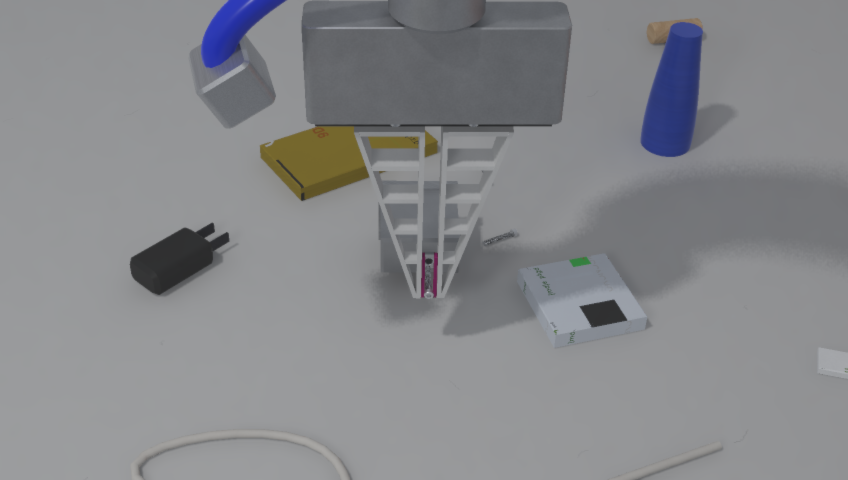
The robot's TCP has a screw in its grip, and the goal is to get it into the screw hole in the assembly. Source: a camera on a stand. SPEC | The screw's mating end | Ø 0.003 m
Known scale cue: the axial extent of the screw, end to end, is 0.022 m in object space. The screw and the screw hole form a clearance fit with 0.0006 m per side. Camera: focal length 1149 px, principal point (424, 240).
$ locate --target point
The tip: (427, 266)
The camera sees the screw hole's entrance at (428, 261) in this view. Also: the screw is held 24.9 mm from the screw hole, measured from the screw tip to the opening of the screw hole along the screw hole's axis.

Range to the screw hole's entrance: 61.8 cm
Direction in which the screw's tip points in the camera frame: [-0.03, -0.63, 0.78]
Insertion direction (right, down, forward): [-0.03, -0.63, 0.78]
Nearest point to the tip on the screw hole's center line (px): (430, 292)

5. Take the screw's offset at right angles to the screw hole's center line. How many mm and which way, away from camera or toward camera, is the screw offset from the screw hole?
17.4 mm toward the camera.

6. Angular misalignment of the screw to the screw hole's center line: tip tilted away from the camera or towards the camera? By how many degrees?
0°
